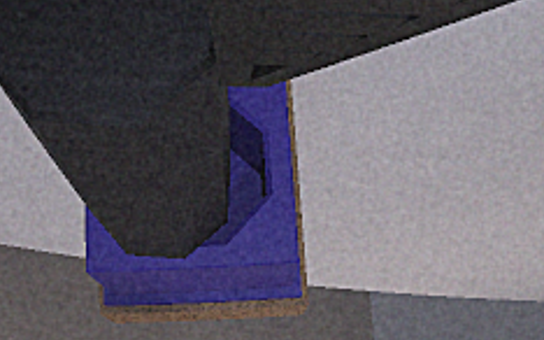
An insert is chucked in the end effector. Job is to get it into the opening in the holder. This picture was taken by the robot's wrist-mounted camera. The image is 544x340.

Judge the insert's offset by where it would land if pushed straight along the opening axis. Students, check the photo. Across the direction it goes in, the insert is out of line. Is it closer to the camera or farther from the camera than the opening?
Closer
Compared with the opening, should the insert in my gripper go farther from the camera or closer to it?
It should go farther from the camera.
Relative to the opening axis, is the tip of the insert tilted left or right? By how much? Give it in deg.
left, 0.6 degrees
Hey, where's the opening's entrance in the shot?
(187, 165)
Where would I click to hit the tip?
(161, 191)
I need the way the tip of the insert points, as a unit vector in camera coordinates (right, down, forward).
[-0.04, 0.44, 0.90]
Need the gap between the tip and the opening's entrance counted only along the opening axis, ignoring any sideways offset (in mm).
0.3 mm
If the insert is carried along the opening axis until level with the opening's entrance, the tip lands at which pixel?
(161, 191)
